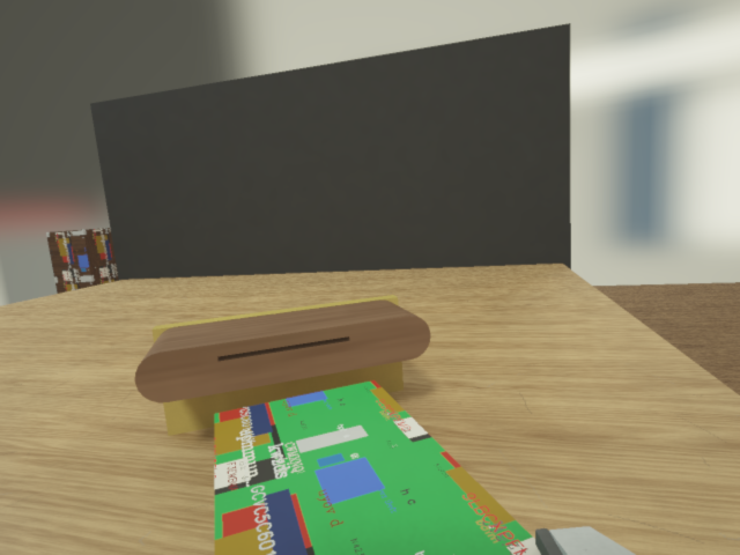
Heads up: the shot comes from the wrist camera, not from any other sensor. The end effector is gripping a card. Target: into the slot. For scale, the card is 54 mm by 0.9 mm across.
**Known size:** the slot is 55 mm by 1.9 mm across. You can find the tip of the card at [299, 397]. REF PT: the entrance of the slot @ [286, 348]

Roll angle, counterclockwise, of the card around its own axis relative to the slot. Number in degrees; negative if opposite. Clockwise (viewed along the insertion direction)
0

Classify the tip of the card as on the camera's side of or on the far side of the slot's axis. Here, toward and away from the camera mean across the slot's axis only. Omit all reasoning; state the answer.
Far side

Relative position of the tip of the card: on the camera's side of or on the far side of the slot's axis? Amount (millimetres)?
Far side, 5 mm

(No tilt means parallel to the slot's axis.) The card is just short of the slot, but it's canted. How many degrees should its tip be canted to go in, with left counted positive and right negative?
-3°

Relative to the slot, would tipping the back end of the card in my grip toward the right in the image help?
No

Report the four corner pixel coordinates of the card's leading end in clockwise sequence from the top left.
[218, 412], [370, 380], [370, 383], [219, 415]

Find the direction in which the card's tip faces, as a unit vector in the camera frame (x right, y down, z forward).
[-0.34, -0.12, 0.93]

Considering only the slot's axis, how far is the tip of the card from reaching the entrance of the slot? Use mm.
40 mm

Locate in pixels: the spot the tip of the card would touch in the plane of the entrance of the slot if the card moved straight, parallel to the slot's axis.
[286, 360]

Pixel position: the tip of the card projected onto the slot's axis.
[298, 382]
